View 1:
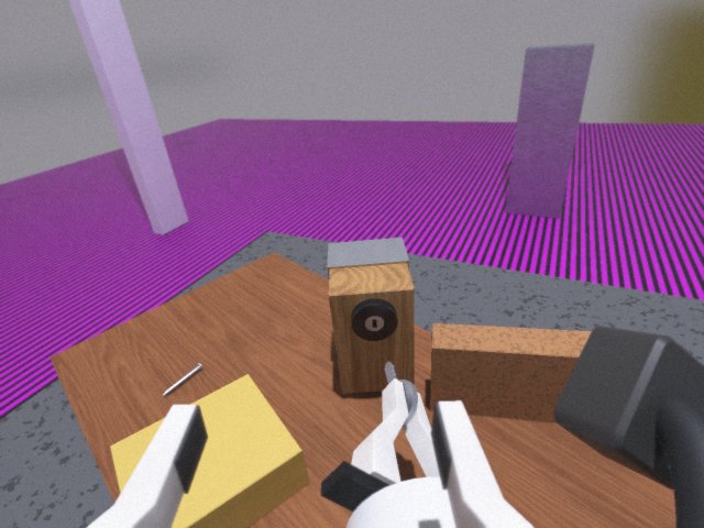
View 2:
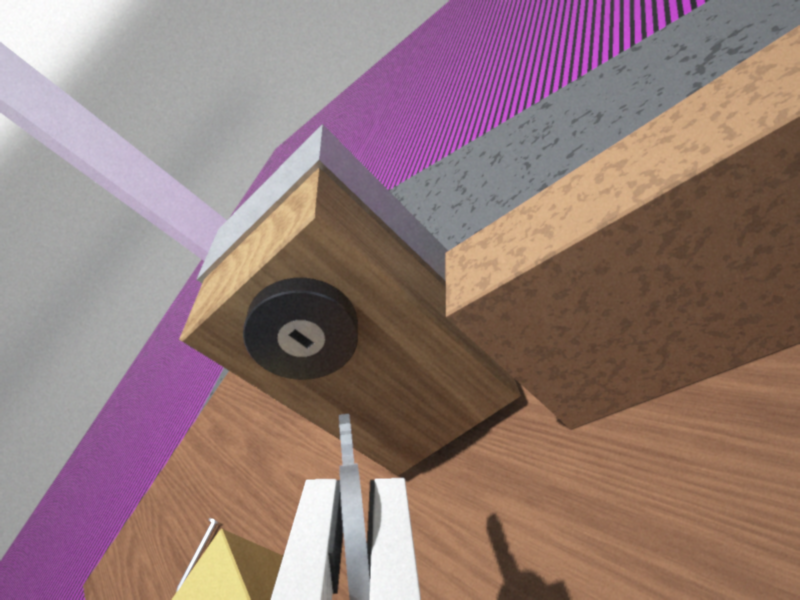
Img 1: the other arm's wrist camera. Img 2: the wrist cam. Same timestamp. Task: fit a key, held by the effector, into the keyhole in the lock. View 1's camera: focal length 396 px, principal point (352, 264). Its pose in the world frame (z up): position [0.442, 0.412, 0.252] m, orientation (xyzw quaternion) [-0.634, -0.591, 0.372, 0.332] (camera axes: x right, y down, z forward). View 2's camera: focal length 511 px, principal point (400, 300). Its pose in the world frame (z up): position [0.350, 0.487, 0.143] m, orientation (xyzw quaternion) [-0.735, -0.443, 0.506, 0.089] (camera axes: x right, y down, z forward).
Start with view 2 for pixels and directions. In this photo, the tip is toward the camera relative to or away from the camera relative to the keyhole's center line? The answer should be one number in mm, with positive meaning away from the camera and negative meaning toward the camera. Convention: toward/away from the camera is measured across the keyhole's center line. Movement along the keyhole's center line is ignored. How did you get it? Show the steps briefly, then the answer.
View 2: tip at (344, 417), keyhole at (301, 338)
View 1: tip at (388, 362), keyhole at (374, 323)
Let g be the gap along the axis, d the offset away from view 2's camera, and s the offset to the right in view 2
s ≈ 11.3 mm
In view 2 it looks 17.0 mm out along the axis: 0.62 g + 0.78 d - 0.05 s = 17.0
In view 1 it looks 5.6 mm across the axis (right is positive): -0.78 d + 0.63 s = 5.6
Solving: g = 25.9 mm, d = 1.9 mm
So: 1.9

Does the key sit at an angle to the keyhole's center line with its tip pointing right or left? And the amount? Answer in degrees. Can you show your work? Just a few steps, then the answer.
Tip at (344, 417)
30 mm back along its center line: (354, 535)
If it were straight, that would be at (345, 542)
The difference has a component of 8.8 px right
At about 5.58 px/mm, that's 8.8 / 5.58 = 1.6 mm
Its rear end leans asin(1.6 / 30) = 3° that way, so its tip points left
So: 3 degrees left

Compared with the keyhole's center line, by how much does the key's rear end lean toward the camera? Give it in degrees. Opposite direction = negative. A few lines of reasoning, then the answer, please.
If it were straight, the key would be seen about 47° from end-on
It's seen about 44° from end-on
Its rear end leans 47 - 44 = 3° toward the camera, so its tip points away from the camera
So: 3

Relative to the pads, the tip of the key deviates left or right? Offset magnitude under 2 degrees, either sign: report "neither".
Left

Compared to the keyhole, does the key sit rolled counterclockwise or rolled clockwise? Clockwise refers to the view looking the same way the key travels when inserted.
Clockwise

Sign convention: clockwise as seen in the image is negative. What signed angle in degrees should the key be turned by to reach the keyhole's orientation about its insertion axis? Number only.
42
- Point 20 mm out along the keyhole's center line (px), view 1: (377, 344)
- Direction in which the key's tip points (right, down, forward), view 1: [-0.10, -0.49, 0.86]
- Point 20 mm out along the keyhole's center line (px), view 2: (296, 392)
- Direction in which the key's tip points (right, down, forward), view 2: [-0.15, -0.51, 0.85]
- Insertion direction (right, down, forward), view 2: [-0.10, -0.56, 0.82]
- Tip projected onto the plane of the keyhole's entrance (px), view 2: (343, 345)
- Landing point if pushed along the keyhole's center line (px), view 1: (384, 334)
